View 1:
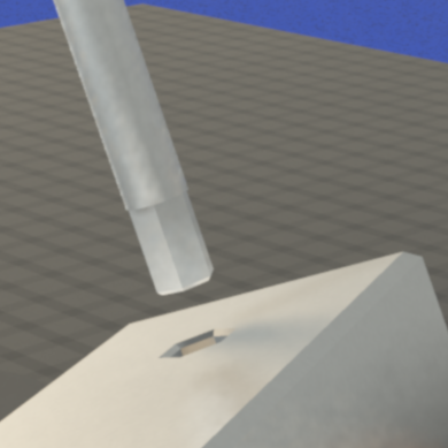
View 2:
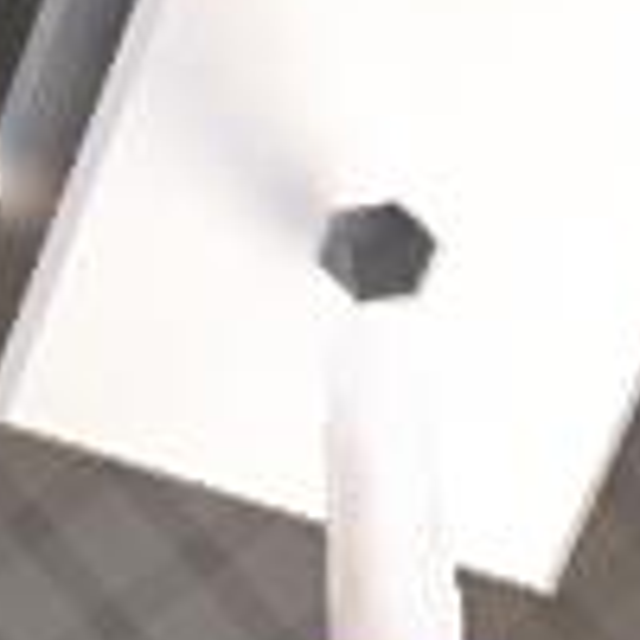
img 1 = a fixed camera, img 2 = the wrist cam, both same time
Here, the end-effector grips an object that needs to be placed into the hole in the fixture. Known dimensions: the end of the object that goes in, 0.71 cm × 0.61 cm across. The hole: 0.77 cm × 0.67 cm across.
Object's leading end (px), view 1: (186, 284)
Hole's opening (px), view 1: (197, 342)
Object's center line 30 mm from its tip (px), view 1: (96, 23)
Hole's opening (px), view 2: (377, 257)
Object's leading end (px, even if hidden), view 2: (374, 352)
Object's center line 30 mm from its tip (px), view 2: (393, 611)
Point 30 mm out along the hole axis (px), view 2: (407, 502)
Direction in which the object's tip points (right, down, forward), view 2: [0.02, -0.34, 0.94]
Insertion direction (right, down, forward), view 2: [0.00, -0.34, 0.94]
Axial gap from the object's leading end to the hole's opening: 6 mm
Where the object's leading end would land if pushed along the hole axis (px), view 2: (369, 308)
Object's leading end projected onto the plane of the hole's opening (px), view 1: (204, 333)

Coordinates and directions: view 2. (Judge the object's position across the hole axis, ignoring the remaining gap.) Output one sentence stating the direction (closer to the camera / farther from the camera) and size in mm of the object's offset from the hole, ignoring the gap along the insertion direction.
The object is 4 mm farther from the camera.

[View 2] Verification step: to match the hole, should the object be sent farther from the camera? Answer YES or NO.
NO

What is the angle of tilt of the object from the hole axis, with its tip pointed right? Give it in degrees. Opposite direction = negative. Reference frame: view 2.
1.1

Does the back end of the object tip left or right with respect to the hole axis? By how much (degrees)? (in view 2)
Left, 1.1°

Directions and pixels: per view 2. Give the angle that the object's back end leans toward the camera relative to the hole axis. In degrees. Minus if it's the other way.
0.6

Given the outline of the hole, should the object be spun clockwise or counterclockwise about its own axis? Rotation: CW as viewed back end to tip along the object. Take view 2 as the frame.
Clockwise

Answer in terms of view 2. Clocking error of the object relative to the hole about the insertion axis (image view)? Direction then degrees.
CCW 19.2 deg
